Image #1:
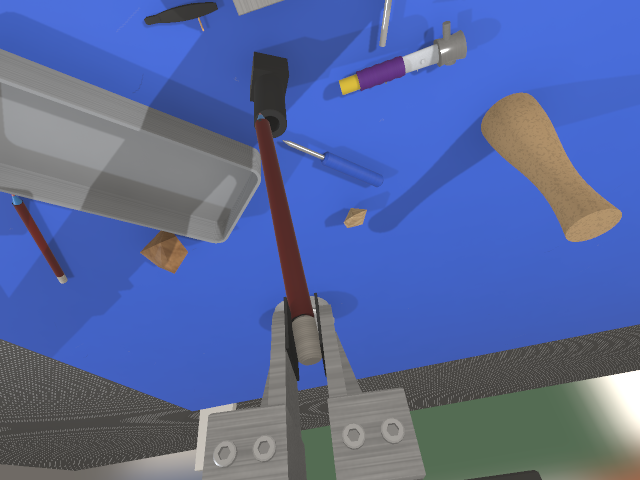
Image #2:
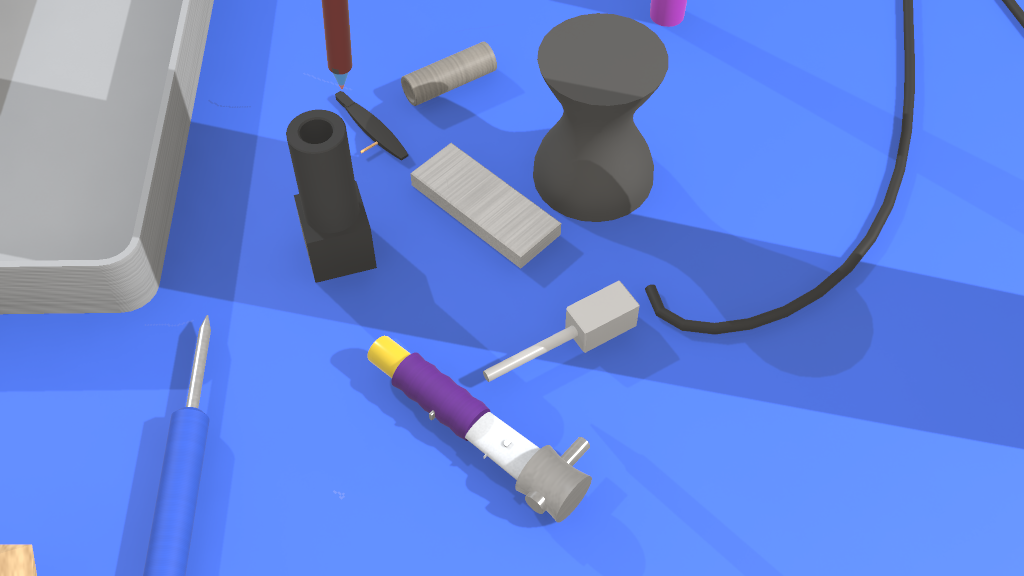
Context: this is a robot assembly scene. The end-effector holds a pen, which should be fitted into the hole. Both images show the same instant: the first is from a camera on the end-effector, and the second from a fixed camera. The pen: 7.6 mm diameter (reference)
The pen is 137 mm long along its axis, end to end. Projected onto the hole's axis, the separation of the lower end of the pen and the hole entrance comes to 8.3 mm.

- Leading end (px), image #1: [259, 113]
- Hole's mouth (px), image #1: [270, 124]
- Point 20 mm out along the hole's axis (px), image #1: [271, 145]
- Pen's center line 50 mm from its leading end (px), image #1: [272, 172]
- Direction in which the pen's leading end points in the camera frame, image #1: [-0.22, -0.75, 0.62]
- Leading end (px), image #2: [341, 88]
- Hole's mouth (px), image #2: [316, 130]
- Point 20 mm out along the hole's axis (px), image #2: [307, 85]
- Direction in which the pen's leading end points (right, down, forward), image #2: [-0.07, 0.51, 0.86]
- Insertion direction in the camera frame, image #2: [0.00, 0.58, 0.82]
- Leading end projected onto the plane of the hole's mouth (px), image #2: [344, 106]
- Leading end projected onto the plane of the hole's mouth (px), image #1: [259, 105]
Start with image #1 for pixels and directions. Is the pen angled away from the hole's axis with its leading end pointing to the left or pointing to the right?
Left
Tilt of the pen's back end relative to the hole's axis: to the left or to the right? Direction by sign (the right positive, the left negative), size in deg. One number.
+6
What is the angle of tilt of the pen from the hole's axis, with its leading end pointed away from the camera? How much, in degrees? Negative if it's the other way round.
+1
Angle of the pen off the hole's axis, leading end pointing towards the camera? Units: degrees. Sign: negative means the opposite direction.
-1
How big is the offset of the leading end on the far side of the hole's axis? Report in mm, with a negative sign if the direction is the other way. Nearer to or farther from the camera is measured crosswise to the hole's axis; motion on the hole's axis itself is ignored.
-12
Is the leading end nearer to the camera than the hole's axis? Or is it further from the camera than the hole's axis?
Nearer
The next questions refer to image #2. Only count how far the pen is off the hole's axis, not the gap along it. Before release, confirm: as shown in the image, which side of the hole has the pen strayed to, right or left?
Right
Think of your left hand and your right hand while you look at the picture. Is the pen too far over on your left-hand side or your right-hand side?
It's too far over on the right-hand side.
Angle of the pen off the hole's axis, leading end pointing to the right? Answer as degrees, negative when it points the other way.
-3
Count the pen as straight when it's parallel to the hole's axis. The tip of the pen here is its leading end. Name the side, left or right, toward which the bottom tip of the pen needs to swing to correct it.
right
